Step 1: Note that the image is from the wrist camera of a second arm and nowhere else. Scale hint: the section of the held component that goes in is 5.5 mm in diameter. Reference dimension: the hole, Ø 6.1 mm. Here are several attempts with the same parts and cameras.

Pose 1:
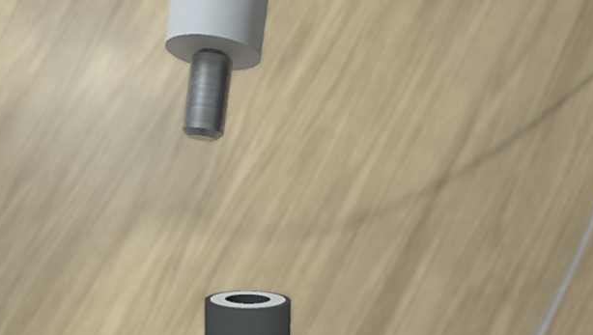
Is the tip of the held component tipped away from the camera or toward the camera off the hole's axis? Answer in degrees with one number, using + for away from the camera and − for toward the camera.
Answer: -4.0
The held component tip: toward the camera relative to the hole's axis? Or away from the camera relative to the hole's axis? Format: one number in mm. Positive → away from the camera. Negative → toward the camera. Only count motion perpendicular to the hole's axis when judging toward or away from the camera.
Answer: 1
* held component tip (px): [202, 138]
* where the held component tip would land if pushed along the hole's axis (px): [201, 298]

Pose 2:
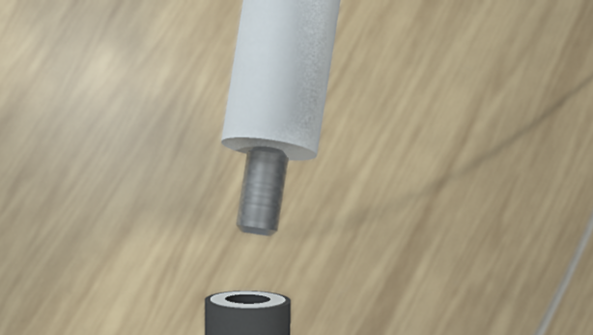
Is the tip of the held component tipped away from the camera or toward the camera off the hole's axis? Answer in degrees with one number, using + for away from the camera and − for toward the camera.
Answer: -6.0
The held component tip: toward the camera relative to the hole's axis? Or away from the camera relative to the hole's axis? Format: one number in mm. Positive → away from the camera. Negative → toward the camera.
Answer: -1
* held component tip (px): [255, 234]
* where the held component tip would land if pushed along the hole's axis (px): [254, 301]

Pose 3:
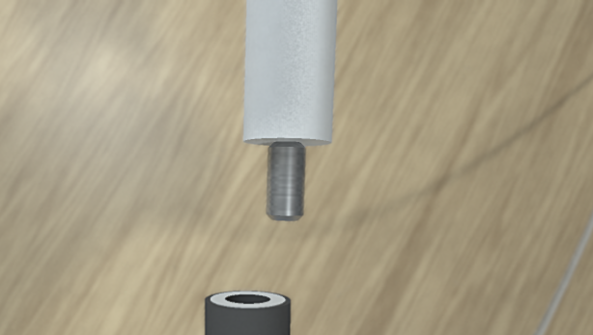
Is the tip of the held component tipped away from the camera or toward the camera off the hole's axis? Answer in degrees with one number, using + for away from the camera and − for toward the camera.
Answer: 0.2
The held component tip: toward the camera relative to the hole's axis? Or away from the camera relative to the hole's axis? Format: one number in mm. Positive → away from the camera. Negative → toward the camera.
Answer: 6
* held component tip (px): [284, 220]
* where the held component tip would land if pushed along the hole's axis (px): [283, 290]

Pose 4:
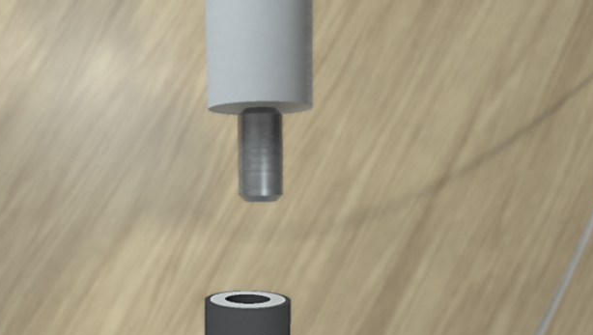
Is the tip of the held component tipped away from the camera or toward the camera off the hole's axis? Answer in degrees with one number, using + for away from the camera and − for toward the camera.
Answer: 1.8
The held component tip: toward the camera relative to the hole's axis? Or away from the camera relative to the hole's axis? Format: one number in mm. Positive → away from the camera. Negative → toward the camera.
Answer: -4
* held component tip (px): [260, 201]
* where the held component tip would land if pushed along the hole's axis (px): [259, 306]

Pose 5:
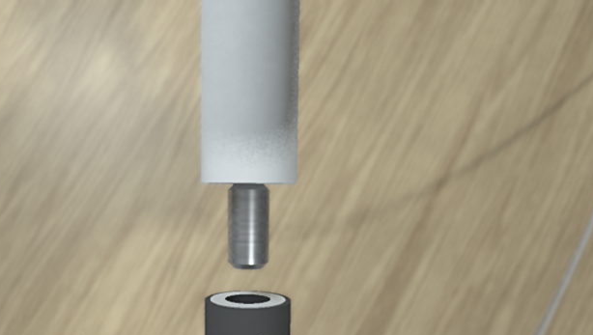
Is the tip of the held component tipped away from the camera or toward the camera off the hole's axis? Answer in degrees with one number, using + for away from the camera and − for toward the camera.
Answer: 0.0
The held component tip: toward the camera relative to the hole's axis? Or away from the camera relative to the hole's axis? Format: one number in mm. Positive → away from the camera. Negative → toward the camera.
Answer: 0
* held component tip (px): [248, 267]
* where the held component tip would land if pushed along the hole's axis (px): [247, 299]

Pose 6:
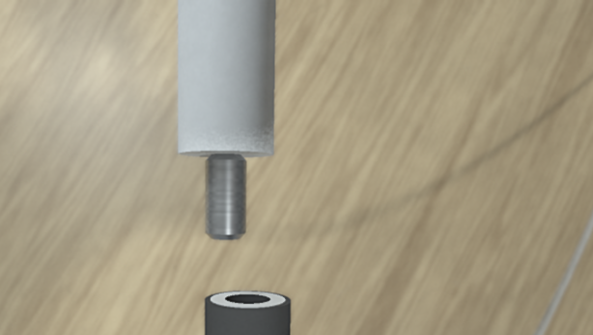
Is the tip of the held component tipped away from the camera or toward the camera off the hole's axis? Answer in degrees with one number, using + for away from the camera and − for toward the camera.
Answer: 0.0
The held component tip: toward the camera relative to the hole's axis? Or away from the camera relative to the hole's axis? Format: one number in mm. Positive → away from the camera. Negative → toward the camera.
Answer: 0
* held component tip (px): [225, 238]
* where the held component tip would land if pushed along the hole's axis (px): [225, 298]

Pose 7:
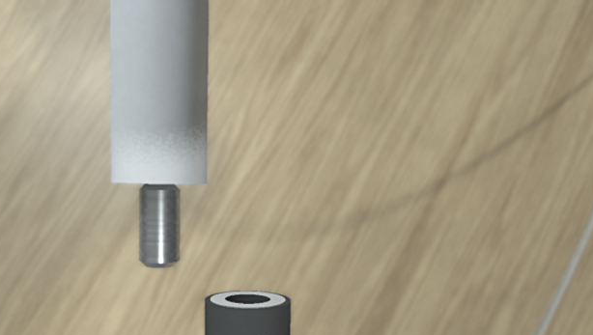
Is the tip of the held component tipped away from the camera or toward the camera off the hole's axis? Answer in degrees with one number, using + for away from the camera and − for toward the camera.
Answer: 1.2
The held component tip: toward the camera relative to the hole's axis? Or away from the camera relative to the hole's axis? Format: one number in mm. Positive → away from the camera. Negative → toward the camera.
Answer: 2
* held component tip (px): [159, 265]
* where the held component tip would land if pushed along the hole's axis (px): [159, 296]
